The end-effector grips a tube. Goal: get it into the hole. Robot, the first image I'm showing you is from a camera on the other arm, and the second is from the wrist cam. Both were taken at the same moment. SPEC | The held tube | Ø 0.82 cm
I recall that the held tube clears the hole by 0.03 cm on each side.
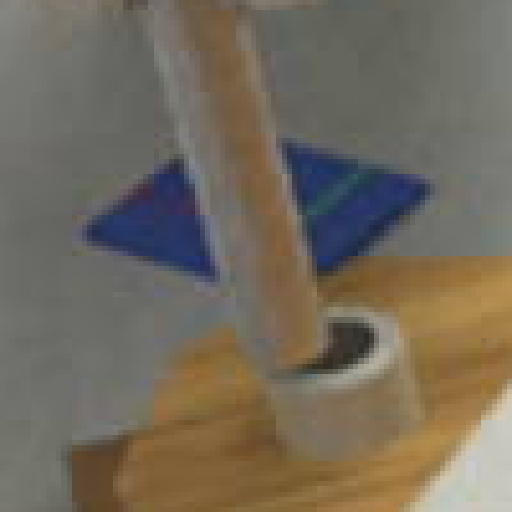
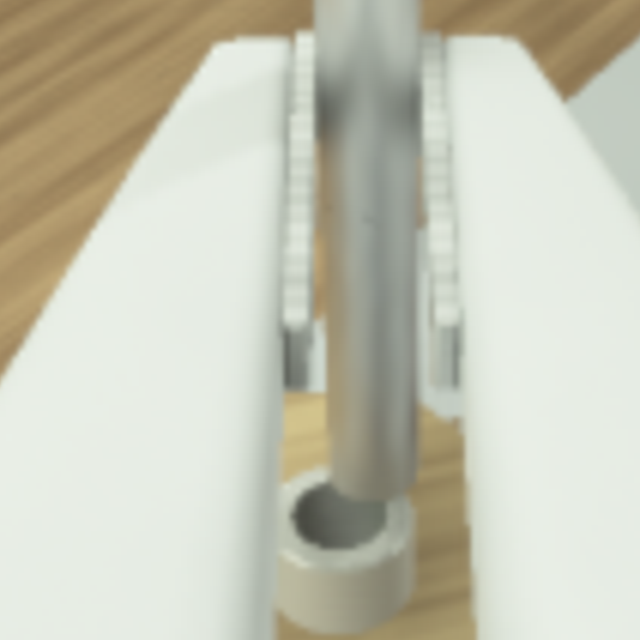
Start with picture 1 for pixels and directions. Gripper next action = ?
Move the tube 3.8 mm to the right and 1.8 mm further from the camera. Then guide it straight in.
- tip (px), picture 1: (286, 344)
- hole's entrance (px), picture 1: (330, 346)
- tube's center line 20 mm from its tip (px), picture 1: (235, 165)
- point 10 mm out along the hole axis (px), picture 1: (306, 260)
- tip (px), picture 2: (373, 470)
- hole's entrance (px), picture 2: (339, 514)
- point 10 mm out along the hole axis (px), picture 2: (337, 433)
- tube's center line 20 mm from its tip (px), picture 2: (371, 301)
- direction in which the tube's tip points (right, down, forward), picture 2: [0.00, 0.83, 0.56]
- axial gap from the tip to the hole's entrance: 2.7 mm
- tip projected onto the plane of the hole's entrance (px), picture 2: (373, 491)
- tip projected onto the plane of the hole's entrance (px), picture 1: (292, 367)
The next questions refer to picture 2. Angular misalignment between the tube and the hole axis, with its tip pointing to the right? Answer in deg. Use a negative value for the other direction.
0
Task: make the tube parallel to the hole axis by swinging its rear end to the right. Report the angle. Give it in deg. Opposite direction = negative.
0
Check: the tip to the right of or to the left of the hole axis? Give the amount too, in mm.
3.2 mm right
